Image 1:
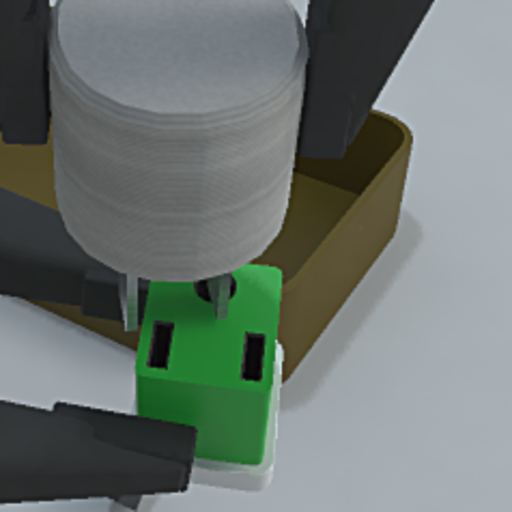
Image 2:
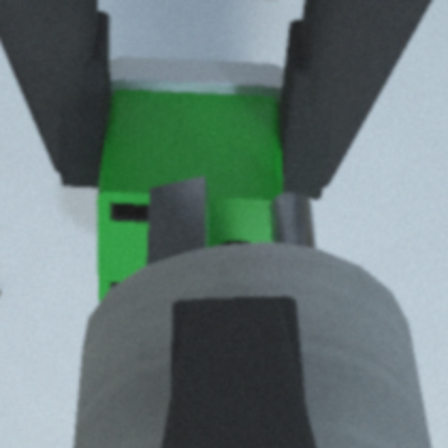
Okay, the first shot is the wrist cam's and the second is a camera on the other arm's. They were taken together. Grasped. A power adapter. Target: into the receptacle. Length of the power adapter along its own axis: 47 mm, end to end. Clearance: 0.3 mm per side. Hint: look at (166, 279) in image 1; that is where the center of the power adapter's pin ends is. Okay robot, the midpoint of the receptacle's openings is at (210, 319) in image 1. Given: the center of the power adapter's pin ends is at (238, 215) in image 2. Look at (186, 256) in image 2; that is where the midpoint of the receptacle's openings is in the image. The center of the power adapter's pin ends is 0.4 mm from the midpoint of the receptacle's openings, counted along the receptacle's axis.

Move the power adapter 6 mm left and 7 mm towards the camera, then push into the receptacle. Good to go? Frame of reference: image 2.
No. That move goes the wrong way. Twist the power adapter 18 degrees clockwise, as seen from its tail end. Shift the power adapter 6 mm left and 7 mm away from the camera. Then guide it straight in.
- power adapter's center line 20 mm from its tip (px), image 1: (170, 184)
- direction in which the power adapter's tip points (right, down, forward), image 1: [0.01, 0.73, 0.69]
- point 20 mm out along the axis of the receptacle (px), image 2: (180, 390)
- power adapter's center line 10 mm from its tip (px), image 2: (241, 280)
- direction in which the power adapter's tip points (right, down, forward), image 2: [0.06, -0.64, 0.77]
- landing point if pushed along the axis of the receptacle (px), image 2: (238, 213)
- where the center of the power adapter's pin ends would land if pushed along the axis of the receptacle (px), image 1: (166, 281)
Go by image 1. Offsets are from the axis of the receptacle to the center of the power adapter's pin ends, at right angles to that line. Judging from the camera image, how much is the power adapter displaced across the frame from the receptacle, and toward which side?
6 mm toward the left
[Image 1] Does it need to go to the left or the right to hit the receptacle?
right
